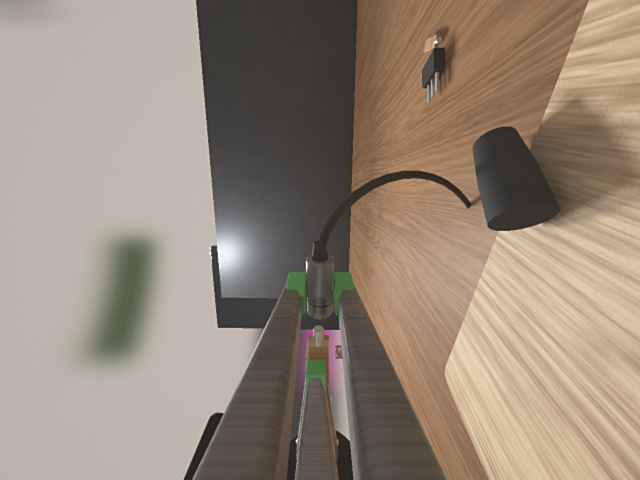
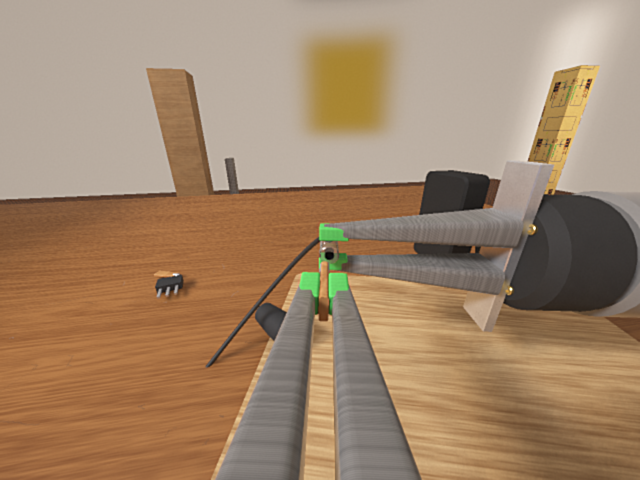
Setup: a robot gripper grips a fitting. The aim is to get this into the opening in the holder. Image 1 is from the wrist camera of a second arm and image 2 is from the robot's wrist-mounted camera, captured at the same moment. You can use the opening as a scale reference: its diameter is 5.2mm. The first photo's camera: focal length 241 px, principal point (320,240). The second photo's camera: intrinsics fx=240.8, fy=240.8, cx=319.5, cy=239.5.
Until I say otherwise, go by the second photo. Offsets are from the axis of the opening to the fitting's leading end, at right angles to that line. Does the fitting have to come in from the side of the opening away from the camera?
No

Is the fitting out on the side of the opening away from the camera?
No
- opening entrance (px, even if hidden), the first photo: (319,311)
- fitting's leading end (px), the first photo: (318,328)
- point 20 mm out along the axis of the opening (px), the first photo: (319,348)
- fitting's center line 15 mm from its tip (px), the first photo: (318,354)
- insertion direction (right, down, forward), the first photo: [0.00, -0.92, -0.39]
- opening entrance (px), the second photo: (329,255)
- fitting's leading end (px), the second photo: (324,265)
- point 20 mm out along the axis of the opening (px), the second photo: (329,276)
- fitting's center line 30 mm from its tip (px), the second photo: (323,306)
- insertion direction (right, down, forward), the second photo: [0.03, -0.39, 0.92]
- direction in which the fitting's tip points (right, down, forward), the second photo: [0.03, -0.38, 0.92]
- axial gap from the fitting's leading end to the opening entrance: 11.3 mm
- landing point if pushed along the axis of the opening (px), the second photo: (325,254)
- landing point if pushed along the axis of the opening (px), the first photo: (318,307)
